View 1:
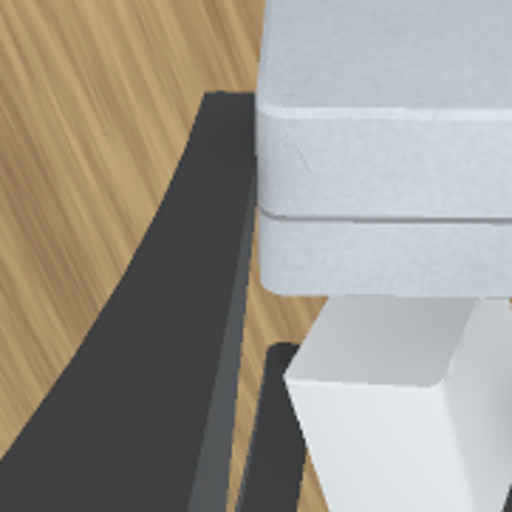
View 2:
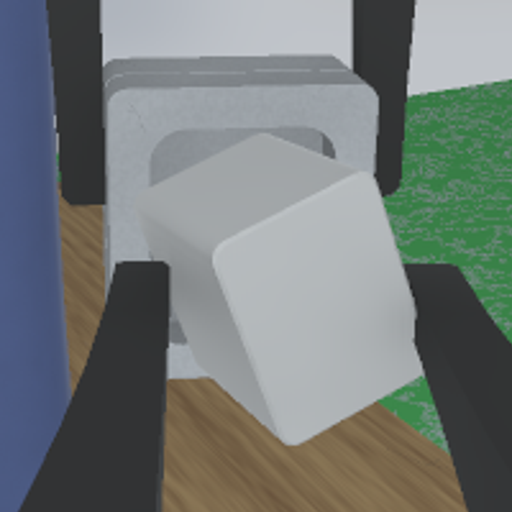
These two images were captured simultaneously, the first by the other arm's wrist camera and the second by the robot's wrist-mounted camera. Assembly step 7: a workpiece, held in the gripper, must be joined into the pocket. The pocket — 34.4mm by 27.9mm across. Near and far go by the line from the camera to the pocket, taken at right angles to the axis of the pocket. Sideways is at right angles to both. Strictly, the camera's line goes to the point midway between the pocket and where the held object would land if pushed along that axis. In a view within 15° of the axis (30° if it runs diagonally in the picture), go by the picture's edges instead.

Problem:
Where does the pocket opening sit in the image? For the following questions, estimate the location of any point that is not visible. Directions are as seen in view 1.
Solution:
(429, 179)

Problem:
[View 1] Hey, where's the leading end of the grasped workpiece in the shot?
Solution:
(394, 313)

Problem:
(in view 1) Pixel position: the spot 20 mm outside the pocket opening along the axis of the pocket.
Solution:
(422, 303)

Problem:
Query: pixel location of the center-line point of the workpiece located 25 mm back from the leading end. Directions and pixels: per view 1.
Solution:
(435, 457)

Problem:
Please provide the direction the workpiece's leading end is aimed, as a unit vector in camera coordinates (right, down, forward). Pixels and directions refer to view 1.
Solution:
[-0.25, -0.85, -0.46]

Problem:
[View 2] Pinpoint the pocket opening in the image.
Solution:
(241, 239)

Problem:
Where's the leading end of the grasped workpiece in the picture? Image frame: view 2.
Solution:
(234, 253)

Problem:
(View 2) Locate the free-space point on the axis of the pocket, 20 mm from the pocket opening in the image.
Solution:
(264, 287)

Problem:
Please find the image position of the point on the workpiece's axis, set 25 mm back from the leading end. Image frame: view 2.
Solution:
(318, 306)

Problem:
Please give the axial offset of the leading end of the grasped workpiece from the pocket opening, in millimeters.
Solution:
18.0 mm

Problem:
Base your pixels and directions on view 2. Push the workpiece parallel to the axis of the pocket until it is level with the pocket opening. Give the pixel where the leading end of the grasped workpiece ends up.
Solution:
(216, 212)

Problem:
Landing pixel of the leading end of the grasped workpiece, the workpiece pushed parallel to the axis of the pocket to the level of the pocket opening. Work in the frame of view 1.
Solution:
(399, 199)

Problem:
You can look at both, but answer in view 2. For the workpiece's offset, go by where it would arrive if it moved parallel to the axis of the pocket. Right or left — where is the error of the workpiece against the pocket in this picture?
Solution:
Left

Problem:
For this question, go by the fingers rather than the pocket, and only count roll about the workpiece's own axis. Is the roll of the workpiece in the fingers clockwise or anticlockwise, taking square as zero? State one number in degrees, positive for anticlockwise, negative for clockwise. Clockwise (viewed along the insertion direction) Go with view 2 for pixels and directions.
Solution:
22

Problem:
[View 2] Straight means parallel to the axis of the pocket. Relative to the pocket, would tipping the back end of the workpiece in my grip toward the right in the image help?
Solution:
No

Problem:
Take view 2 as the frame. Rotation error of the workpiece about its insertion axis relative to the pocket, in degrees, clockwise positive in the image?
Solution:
-21

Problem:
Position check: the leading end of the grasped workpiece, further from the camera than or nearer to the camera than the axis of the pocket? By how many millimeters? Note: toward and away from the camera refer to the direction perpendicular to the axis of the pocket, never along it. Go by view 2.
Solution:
Nearer, 5.6 mm

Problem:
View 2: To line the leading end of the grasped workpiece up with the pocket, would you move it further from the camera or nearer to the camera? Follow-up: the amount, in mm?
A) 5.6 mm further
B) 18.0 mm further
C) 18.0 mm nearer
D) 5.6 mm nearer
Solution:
A

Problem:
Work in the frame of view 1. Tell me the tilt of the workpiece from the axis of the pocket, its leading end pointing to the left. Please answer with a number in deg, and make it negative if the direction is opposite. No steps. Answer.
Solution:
15

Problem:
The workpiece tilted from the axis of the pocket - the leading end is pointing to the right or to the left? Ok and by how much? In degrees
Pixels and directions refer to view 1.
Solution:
Left, 15°
